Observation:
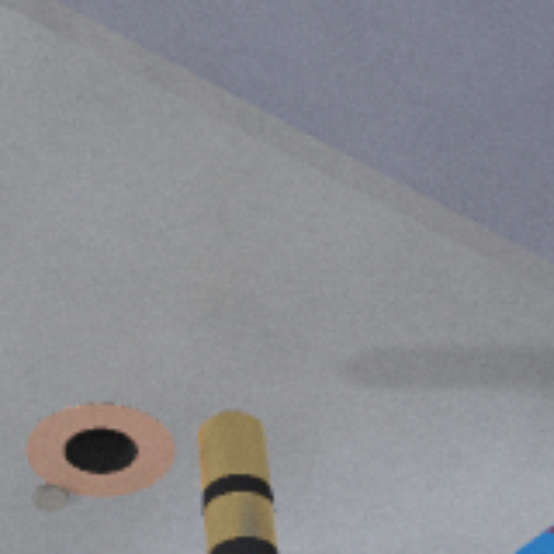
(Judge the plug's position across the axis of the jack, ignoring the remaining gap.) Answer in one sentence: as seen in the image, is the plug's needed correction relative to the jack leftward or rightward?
Its needed correction is leftward.
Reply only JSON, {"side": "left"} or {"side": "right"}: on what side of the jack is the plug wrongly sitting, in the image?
{"side": "right"}
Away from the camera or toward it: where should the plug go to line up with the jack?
Away from it
